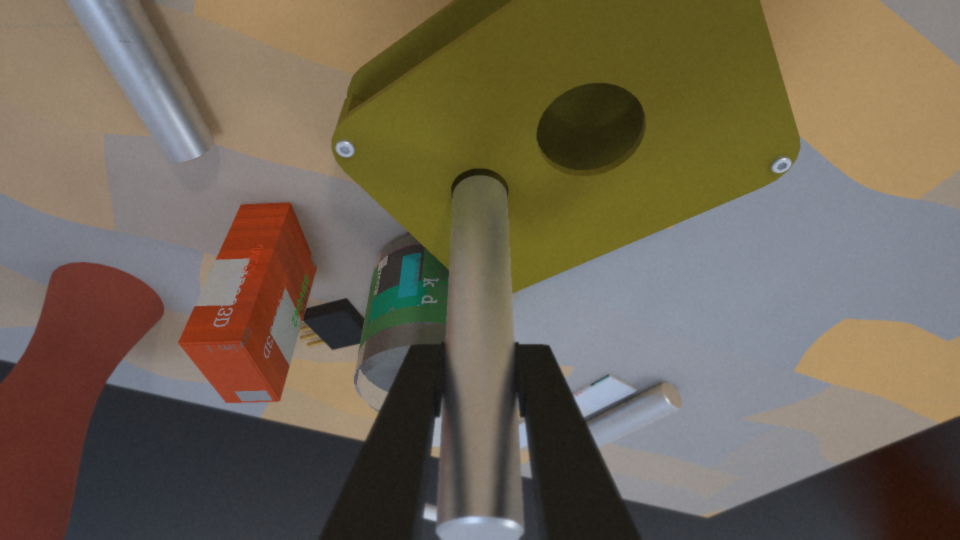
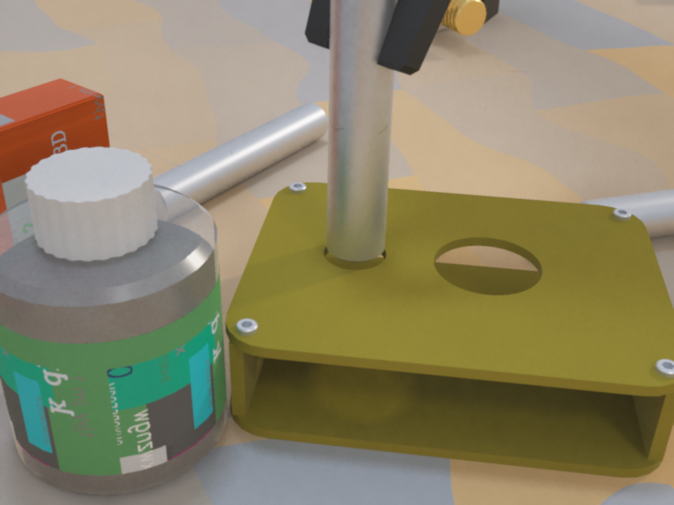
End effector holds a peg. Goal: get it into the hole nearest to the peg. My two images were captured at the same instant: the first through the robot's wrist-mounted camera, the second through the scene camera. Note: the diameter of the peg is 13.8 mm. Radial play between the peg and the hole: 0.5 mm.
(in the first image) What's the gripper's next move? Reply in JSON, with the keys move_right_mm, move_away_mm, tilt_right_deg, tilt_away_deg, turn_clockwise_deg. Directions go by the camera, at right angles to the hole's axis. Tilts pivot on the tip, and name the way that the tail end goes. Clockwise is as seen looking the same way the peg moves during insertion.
{"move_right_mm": -0.1, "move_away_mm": 0.0, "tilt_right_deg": 0, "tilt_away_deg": 0, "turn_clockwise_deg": 0}
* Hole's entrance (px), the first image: x=479, y=191
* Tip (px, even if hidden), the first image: x=479, y=195
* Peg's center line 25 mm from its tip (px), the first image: x=479, y=267
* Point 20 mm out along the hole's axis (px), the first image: x=479, y=246
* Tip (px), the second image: x=355, y=248
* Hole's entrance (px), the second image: x=354, y=253
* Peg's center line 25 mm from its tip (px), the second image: x=358, y=152
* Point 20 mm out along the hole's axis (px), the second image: x=357, y=177
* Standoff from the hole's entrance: 0.14 cm
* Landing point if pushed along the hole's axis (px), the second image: x=355, y=253
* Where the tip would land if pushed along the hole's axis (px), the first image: x=480, y=191
